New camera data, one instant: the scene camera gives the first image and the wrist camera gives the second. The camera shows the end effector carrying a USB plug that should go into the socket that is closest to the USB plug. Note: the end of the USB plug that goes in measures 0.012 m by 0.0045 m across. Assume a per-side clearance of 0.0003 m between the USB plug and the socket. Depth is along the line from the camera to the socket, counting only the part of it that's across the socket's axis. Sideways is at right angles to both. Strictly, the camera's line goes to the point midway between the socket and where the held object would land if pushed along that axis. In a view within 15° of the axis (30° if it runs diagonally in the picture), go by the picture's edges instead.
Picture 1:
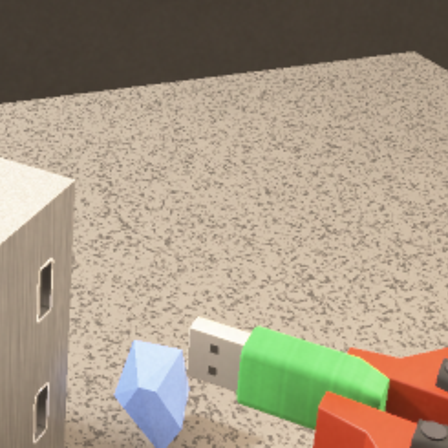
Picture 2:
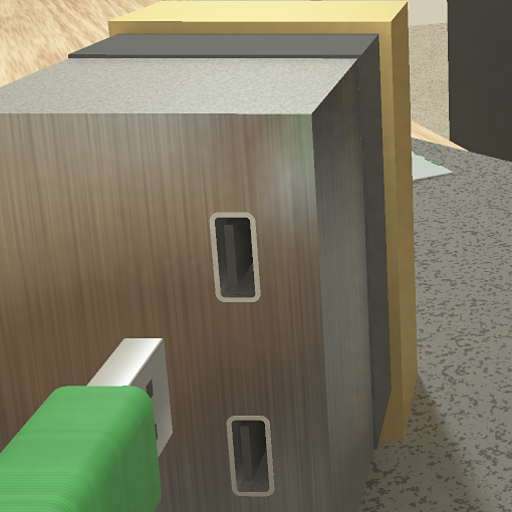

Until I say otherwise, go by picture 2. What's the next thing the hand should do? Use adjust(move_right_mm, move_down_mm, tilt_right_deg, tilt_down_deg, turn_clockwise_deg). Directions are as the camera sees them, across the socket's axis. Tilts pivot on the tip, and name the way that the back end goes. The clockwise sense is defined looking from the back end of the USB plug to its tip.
adjust(0.0, -0.9, -1, 0, 0)

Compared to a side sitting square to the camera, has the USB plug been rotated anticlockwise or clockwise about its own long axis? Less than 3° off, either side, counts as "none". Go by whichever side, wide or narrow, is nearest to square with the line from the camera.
anticlockwise

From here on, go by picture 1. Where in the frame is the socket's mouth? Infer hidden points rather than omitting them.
[45, 290]

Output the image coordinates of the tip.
[191, 345]

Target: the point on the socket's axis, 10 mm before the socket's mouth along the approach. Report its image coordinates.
[85, 304]

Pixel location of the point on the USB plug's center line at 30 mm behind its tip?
[333, 392]

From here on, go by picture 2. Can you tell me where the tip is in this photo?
[148, 386]

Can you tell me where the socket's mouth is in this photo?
[235, 257]

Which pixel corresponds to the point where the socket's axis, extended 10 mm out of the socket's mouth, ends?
[214, 285]

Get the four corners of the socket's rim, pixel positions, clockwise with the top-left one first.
[214, 217], [249, 217], [255, 297], [221, 297]

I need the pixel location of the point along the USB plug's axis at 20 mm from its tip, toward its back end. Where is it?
[74, 495]

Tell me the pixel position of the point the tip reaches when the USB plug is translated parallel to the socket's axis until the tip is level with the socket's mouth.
[235, 263]

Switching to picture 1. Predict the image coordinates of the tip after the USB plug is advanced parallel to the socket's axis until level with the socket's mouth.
[45, 293]

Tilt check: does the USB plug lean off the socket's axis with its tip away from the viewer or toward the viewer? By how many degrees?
toward, 1°
